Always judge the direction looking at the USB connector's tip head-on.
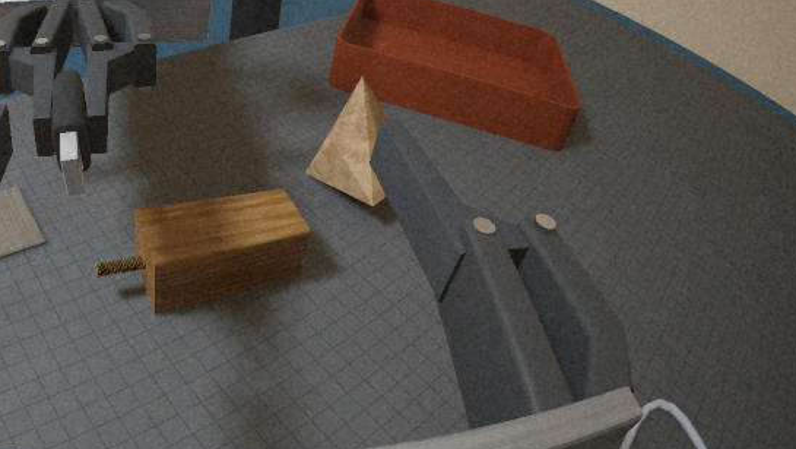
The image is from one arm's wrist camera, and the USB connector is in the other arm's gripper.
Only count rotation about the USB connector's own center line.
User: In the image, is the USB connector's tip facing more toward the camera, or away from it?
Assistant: toward
